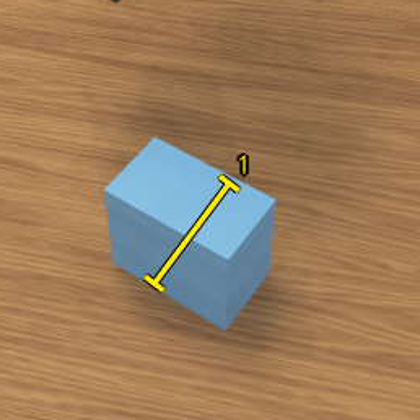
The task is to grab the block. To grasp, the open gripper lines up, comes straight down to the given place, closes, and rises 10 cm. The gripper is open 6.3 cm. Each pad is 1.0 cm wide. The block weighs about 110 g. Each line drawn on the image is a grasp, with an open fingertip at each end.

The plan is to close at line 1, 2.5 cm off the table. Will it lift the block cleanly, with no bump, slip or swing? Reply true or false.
true
